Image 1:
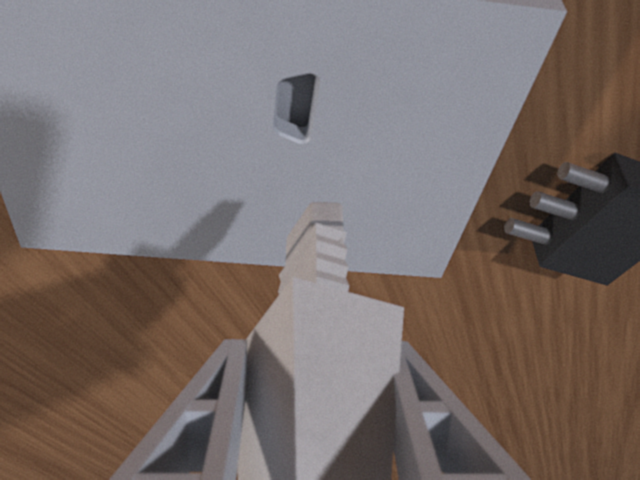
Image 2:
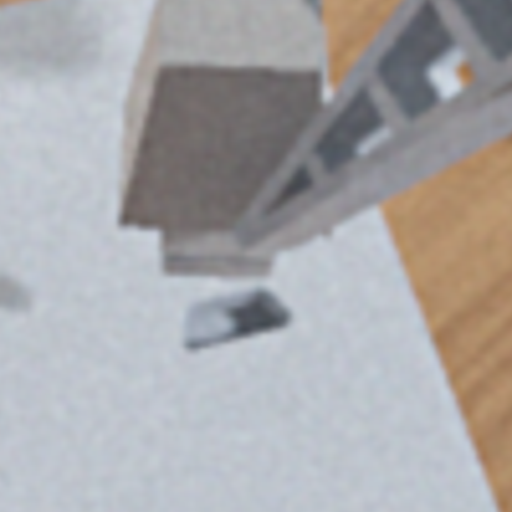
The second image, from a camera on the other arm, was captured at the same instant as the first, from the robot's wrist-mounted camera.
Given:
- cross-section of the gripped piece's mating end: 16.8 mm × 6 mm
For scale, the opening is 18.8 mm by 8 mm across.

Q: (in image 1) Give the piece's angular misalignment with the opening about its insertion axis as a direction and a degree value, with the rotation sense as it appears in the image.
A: clockwise 18 deg

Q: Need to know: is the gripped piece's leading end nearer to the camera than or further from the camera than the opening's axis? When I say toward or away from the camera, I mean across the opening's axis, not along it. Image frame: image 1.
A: further

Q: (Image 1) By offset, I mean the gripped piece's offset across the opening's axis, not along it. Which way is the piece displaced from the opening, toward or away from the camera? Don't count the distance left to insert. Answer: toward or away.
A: away
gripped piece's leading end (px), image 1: [311, 224]
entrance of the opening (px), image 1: [295, 109]
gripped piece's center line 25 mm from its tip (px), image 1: [311, 329]
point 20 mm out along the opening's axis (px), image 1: [293, 170]
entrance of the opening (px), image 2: [231, 317]
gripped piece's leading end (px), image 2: [217, 260]
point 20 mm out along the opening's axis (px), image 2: [238, 258]
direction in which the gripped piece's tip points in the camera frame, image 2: [-0.04, 0.48, 0.88]
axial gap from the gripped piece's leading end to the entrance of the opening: 29 mm
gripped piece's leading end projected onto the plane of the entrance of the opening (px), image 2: [208, 347]
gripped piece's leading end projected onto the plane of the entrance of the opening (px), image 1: [311, 129]

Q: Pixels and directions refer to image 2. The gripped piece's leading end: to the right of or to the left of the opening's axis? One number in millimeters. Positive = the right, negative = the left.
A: -3

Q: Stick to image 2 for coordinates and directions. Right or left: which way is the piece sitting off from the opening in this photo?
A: left
